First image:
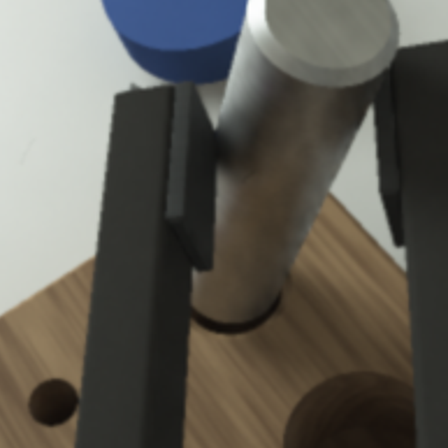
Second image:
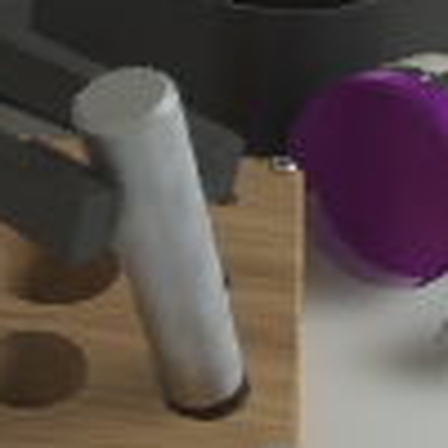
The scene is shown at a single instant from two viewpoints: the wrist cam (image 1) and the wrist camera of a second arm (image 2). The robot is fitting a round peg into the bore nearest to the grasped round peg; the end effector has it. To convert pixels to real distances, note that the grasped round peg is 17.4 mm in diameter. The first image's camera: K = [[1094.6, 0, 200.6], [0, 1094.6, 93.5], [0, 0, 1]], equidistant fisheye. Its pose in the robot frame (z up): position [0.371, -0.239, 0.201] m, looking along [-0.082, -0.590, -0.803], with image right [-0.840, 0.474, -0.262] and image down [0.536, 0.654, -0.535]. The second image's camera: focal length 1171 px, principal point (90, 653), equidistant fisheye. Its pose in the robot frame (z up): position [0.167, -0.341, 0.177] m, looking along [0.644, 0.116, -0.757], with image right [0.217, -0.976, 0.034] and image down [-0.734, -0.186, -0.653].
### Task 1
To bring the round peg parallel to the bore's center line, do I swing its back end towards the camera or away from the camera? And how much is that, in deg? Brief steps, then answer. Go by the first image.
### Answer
Leading end at (228, 278)
50 mm back along its center line: (283, 132)
If it were straight, that would be at (176, 101)
The difference has a component of 49.3 px towards the camera
At about 6.07 px/mm, that's 49.3 / 6.07 = 8.1 mm
Its back end leans asin(8.1 / 50) = 9° that way, so its leading end points away from the camera
Answer: Away, 9°
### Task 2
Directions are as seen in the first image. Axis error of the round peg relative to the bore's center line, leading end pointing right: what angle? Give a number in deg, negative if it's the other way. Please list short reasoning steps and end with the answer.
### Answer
Leading end at (228, 278)
50 mm back along its center line: (283, 132)
If it were straight, that would be at (176, 101)
The difference has a component of 93.2 px right
At about 7.61 px/mm, that's 93.2 / 7.61 = 12.2 mm
Its back end leans asin(12.2 / 50) = 14° that way, so its leading end points left
Answer: -14
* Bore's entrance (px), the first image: (231, 284)
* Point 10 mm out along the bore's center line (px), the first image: (223, 256)
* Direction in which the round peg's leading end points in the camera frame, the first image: [-0.12, 0.53, 0.84]
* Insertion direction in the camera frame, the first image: [0.16, 0.61, 0.78]
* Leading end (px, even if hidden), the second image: (202, 378)
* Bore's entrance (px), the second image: (201, 386)
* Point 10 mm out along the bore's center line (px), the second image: (205, 350)
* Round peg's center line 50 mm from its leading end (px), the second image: (155, 208)
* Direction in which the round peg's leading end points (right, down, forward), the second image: [0.24, 0.41, 0.88]
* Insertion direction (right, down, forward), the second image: [-0.02, 0.55, 0.83]
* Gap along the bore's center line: 2.3 mm
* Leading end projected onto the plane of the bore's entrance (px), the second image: (201, 386)
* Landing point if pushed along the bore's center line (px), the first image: (230, 284)
